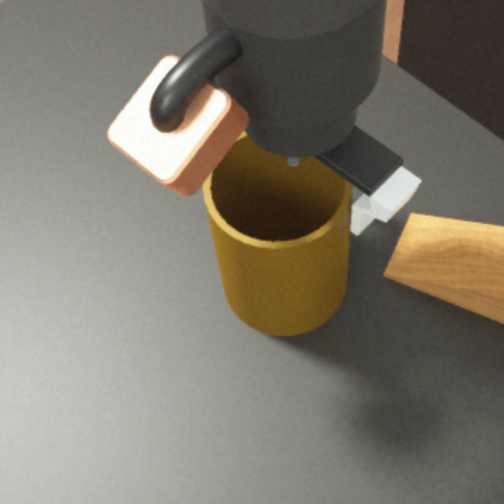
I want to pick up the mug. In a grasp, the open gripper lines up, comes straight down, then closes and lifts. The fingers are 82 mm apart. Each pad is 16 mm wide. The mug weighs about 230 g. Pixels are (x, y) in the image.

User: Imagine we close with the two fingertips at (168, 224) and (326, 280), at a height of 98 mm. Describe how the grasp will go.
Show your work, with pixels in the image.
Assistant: Way in: clear.
The fingers overlap it by 6 mm from their tips.
They meet a corner or a slope.
That's too steep for friction to hold.
Answer: It slips out as the fingers close.
